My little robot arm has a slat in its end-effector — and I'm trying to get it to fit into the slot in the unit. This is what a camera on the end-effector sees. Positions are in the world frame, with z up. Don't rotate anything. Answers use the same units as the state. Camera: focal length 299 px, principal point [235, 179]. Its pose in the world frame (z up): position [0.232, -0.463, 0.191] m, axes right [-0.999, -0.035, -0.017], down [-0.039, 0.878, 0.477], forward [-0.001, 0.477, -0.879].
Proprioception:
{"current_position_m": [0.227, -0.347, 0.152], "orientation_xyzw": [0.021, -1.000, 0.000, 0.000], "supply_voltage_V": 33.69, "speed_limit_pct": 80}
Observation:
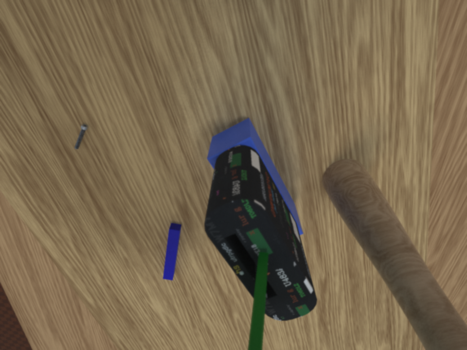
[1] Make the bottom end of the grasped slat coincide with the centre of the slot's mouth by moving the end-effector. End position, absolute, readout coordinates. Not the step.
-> [0.232, -0.356, 0.150]
